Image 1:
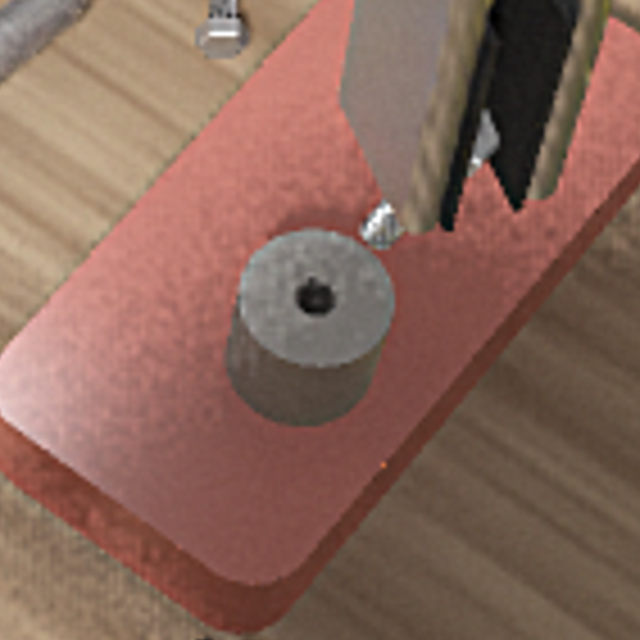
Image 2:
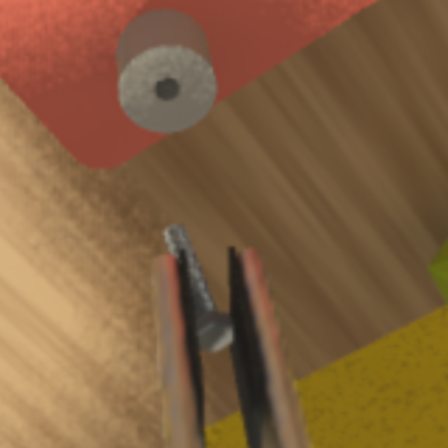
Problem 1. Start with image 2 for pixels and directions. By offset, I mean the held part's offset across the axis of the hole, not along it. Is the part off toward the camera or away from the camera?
away from the camera

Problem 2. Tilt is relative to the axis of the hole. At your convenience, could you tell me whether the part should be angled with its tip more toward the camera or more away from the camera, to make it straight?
Away

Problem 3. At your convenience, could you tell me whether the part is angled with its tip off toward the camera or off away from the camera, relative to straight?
Toward

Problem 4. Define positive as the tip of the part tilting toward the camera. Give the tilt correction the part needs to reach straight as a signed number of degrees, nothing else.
-9

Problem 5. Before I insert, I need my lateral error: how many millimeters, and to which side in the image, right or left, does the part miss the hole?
1 mm, left

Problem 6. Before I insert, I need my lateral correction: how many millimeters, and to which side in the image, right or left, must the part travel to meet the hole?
1 mm, right

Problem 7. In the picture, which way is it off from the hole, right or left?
left

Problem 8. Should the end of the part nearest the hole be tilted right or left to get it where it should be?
right

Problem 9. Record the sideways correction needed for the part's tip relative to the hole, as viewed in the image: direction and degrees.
Right, 10°
